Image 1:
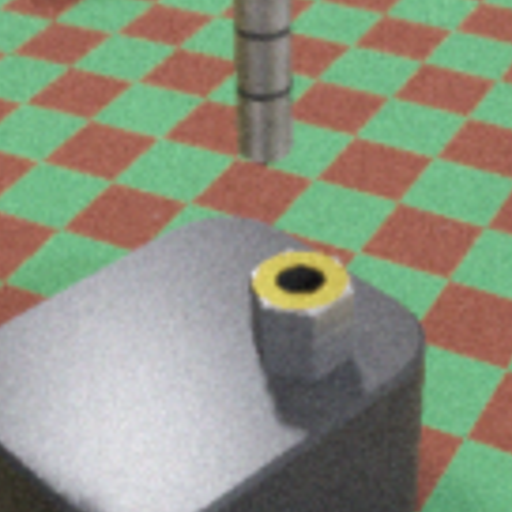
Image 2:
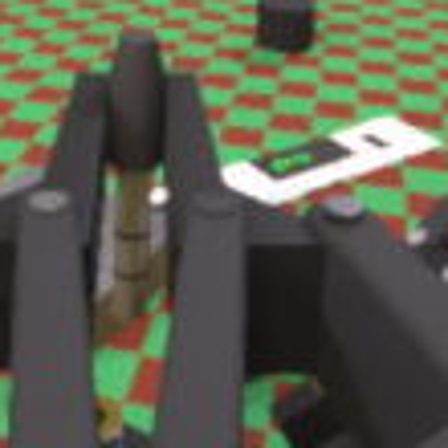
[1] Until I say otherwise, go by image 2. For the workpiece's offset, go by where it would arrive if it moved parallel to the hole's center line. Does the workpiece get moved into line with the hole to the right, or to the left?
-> left
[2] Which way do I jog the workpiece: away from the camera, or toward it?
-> away
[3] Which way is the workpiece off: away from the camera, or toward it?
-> toward
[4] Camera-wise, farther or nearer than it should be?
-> Nearer
